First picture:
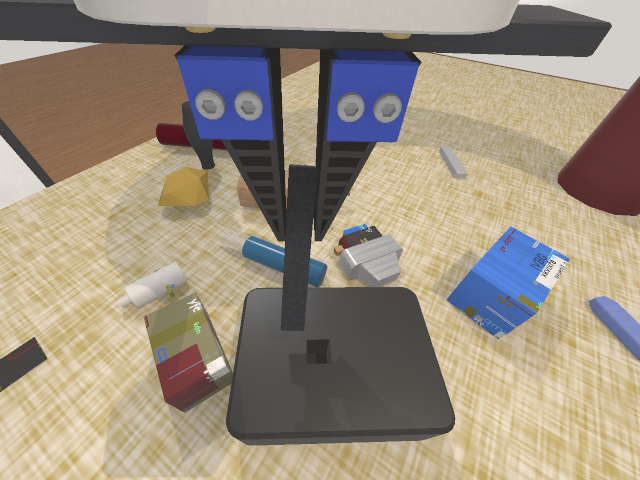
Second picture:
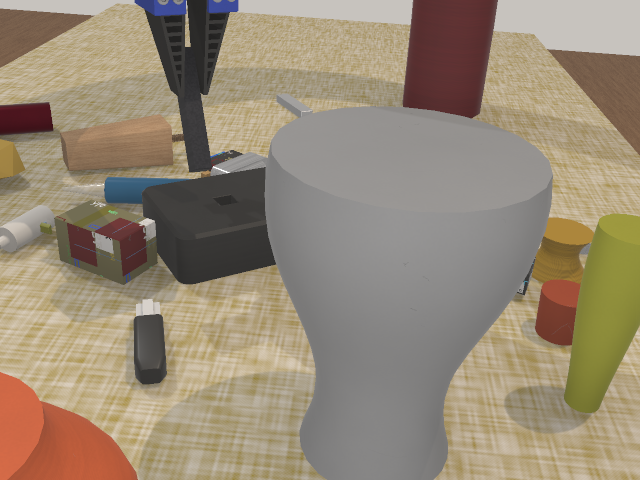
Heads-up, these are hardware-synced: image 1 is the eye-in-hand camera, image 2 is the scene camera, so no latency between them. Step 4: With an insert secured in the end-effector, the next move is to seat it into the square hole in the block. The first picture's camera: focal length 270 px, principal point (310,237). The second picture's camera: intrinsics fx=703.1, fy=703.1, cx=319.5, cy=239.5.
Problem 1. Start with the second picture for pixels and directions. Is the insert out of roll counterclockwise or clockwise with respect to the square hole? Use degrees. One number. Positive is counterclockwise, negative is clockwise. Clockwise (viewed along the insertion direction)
0.9

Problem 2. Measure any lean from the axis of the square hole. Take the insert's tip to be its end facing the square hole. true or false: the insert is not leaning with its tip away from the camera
true

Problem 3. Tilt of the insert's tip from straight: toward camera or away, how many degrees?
Toward, 30.7°
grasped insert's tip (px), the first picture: (292,324)
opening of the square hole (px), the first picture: (318,351)
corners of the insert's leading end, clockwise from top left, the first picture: (282,318), (302,318), (303,331), (281,330)
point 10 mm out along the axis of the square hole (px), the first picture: (319,343)
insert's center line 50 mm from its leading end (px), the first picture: (299,218)
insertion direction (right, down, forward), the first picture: [-0.03, 0.67, 0.75]
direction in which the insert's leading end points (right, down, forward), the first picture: [-0.08, 0.95, 0.29]
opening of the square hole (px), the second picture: (225,200)
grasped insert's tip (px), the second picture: (200,170)
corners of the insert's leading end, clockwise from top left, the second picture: (190,172), (195,169), (211,168), (205,171)
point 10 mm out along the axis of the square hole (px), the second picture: (225,184)
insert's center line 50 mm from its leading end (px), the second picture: (187,85)
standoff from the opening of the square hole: 19 mm
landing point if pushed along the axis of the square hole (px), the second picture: (201,199)
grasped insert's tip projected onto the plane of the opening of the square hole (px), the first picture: (293,339)

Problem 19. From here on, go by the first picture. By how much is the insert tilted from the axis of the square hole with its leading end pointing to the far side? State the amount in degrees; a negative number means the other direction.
-31.5

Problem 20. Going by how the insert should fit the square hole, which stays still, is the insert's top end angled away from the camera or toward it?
The top end is angled 31.5 degrees away from the camera.
